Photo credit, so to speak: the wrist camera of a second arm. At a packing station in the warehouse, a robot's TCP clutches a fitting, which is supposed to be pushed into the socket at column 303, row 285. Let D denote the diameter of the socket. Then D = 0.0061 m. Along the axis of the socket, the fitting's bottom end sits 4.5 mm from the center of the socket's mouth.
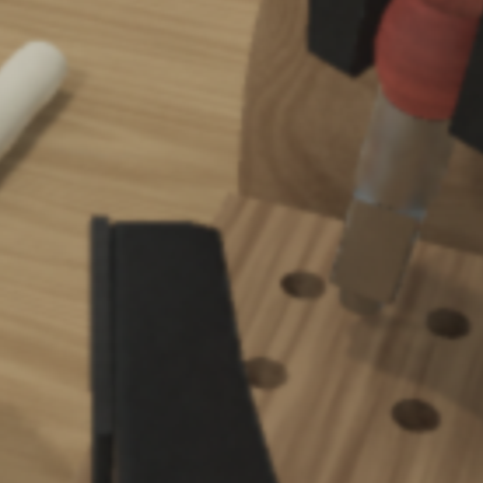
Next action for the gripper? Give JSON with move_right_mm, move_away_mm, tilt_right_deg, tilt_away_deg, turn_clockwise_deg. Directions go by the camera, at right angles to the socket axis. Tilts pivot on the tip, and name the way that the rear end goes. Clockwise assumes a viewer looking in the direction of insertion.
{"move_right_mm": -7.3, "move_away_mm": 6.9, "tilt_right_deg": -5, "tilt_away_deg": 4, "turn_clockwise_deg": 0}
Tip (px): (360, 300)
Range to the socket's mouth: 24.4 cm
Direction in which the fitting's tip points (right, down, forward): [-0.12, 0.74, 0.66]
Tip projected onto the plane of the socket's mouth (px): (355, 328)
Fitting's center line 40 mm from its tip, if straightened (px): (411, 22)
